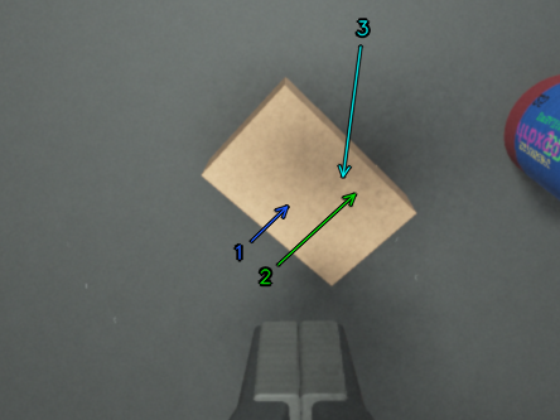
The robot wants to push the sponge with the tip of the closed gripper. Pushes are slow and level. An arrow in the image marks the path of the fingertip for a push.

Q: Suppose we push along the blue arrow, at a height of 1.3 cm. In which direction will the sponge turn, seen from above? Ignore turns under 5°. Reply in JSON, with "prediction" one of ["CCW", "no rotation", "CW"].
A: {"prediction": "no rotation"}
